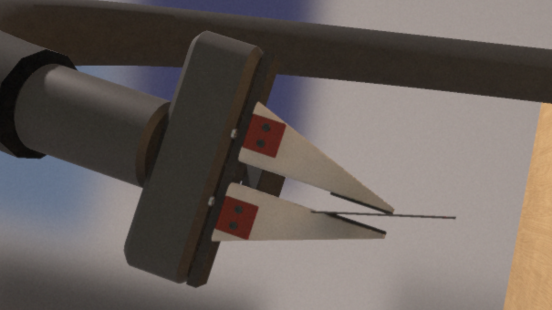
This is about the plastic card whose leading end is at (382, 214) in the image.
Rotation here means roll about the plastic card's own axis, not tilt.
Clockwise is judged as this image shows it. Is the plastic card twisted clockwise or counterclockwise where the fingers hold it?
Counterclockwise
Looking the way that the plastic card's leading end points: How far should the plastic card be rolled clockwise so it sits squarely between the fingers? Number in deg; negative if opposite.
-16
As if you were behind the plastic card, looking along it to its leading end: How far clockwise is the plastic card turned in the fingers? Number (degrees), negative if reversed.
+16
